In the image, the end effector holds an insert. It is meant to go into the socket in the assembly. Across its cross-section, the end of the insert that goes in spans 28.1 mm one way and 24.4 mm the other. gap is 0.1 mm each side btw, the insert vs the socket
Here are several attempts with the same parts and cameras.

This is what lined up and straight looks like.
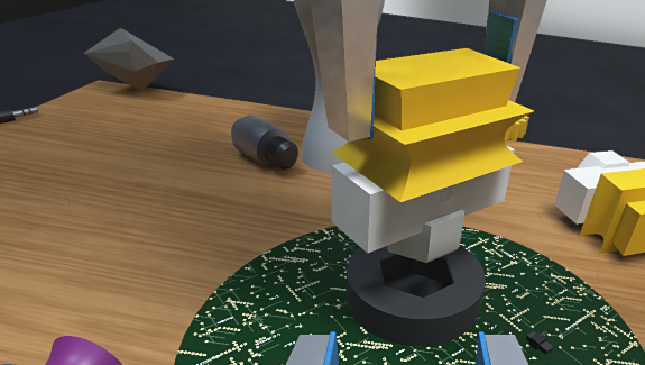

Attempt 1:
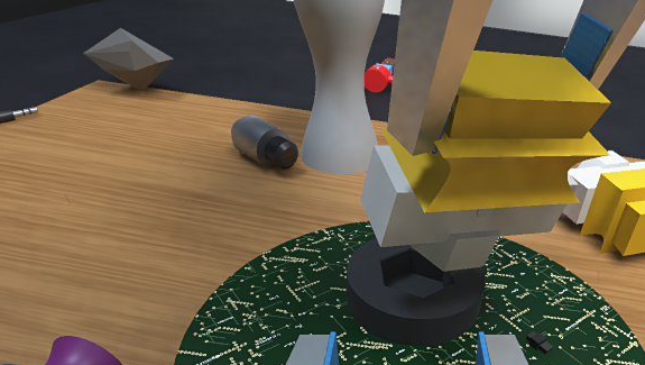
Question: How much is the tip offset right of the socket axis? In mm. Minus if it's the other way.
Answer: +9
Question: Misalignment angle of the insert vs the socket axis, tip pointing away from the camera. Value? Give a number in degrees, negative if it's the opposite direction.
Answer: +8
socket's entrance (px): [416, 271]
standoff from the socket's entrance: 20 mm

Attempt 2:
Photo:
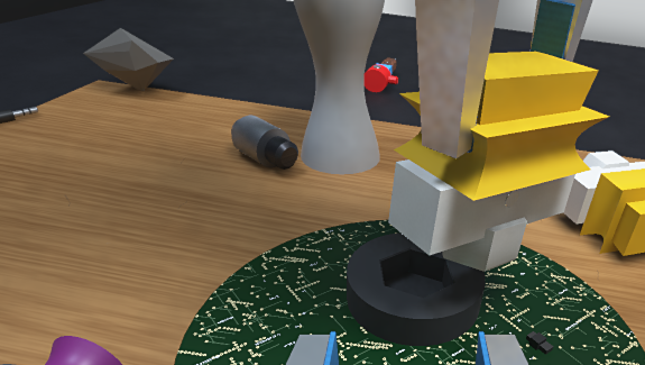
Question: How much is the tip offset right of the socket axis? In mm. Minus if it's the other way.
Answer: +19
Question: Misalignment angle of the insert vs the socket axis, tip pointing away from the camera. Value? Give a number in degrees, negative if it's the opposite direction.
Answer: -3
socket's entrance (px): [416, 271]
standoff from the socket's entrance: 18 mm

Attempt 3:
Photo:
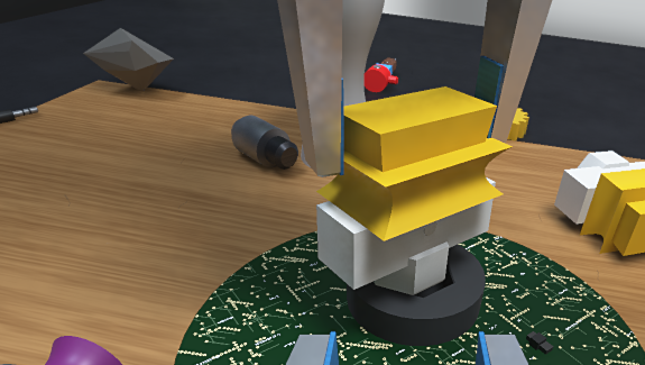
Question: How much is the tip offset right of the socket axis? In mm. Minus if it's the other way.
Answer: -4
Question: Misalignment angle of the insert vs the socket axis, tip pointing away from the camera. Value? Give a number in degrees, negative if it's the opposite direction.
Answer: -2
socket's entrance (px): [416, 271]
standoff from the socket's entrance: 3 mm

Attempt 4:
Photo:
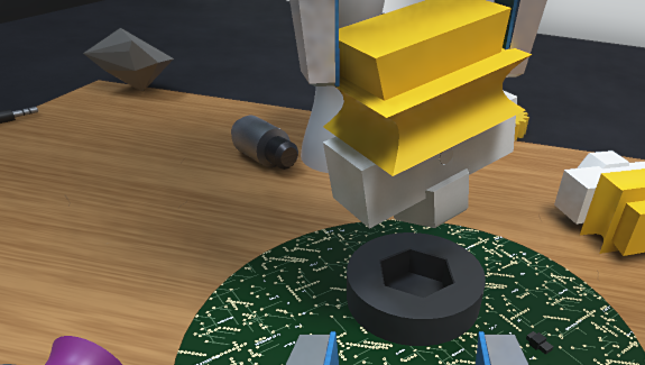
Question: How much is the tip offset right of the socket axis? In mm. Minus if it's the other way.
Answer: +1
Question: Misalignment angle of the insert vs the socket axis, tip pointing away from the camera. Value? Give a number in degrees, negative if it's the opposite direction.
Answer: +8
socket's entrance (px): [416, 271]
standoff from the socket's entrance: 27 mm
